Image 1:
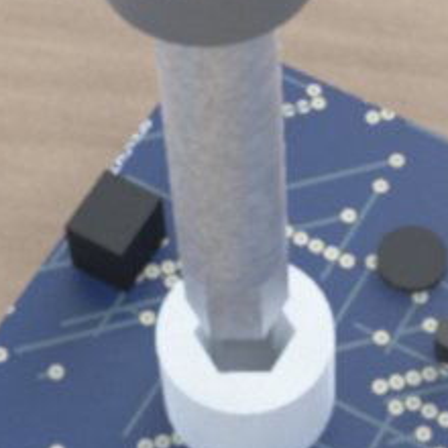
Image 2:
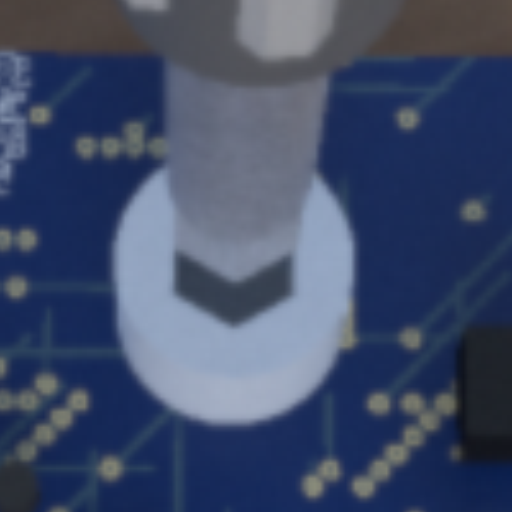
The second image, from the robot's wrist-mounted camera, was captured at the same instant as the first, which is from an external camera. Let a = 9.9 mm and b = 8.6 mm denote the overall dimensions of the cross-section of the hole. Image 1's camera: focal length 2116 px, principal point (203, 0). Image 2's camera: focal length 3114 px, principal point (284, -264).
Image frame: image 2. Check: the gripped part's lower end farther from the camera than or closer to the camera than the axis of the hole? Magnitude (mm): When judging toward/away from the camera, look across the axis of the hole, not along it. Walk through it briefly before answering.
Image 2: tip at (235, 216), hole at (234, 259)
Image 1: tip at (237, 301), hole at (244, 332)
Let g be the gap along the axis, d the offset away from image 2's camera, and s the offset to the right in image 2
s ≈ -0.1 mm
In image 2 it looks 2.9 mm out along the axis: 0.29 g + 0.96 d = 2.9
In image 1 it looks 2.8 mm out along the axis: 0.47 g - 0.71 d + 0.53 s = 2.8
Solving: g = 7.3 mm, d = 0.8 mm
So: 0.8 mm farther

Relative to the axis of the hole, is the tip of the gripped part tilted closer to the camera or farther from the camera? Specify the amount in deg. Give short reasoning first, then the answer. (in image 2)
Tip at (235, 216)
30 mm back along its center line: (248, 68)
If it were straight, that would be at (244, 61)
The difference has a component of 7.0 px closer to the camera
At about 15.89 px/mm, that's 7.0 / 15.89 = 0.4 mm
Its tail end leans asin(0.4 / 30) = 1° that way, so its tip points farther from the camera
So: 1° farther

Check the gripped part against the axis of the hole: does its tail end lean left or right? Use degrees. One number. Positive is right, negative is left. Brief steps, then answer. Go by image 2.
Tip at (235, 216)
30 mm back along its center line: (248, 68)
If it were straight, that would be at (244, 61)
The difference has a component of 4.6 px right
At about 16.86 px/mm, that's 4.6 / 16.86 = 0.3 mm
Its tail end leans asin(0.3 / 30) = 1° that way, so its tip points left
So: 1
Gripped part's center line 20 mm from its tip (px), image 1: (228, 183)
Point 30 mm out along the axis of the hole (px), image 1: (231, 162)
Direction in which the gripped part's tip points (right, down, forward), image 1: [0.05, 0.61, 0.79]
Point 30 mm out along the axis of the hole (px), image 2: (242, 115)
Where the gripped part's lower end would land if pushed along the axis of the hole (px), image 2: (234, 248)
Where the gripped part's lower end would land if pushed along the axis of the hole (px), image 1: (240, 338)
